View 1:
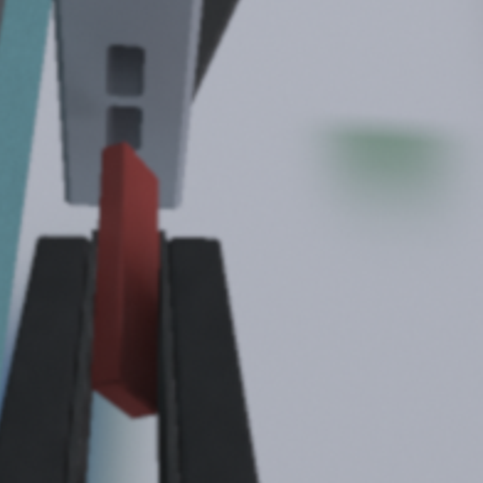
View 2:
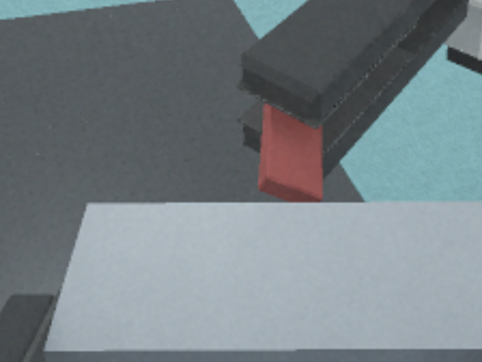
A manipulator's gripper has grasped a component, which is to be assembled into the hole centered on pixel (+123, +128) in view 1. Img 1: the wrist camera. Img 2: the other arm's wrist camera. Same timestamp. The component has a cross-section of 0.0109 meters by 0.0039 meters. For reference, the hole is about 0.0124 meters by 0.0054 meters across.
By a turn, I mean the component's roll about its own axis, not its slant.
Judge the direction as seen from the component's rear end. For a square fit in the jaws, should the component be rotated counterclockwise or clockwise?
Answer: Clockwise
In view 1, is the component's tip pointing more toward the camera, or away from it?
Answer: Away
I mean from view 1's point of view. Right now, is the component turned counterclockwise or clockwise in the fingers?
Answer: Counterclockwise
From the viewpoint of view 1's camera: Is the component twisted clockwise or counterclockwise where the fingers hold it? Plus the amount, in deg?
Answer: Counterclockwise, 27 degrees
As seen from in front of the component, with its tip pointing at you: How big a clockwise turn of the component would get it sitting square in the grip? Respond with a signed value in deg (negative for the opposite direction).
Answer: -27
